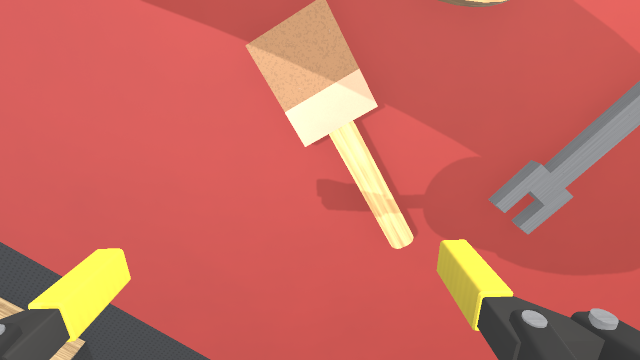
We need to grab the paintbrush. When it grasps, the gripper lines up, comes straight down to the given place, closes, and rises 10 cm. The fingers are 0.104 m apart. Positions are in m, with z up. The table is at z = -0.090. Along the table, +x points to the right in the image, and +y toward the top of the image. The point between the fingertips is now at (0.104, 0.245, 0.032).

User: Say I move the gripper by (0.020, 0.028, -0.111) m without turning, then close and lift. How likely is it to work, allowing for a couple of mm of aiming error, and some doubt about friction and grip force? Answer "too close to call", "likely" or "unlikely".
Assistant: too close to call
